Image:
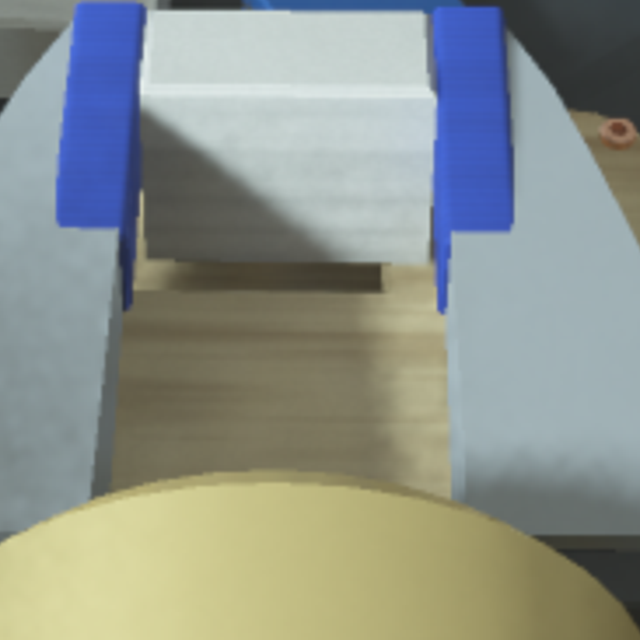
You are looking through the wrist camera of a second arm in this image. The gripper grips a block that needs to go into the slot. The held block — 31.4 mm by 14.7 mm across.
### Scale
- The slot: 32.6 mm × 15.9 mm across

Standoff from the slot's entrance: 1 mm

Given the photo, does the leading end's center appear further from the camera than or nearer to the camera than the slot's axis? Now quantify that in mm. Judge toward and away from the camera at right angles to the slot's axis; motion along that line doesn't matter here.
0 mm

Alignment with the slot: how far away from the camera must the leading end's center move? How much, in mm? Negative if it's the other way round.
0
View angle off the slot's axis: 43°
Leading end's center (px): (287, 223)

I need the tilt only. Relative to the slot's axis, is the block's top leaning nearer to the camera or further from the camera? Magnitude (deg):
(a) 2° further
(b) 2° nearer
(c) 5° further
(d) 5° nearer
c

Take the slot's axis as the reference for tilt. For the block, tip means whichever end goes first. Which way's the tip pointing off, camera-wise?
Toward the camera.
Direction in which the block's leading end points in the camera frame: [-0.03, 0.82, 0.58]
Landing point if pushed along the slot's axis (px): (287, 228)
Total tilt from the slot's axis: 5°
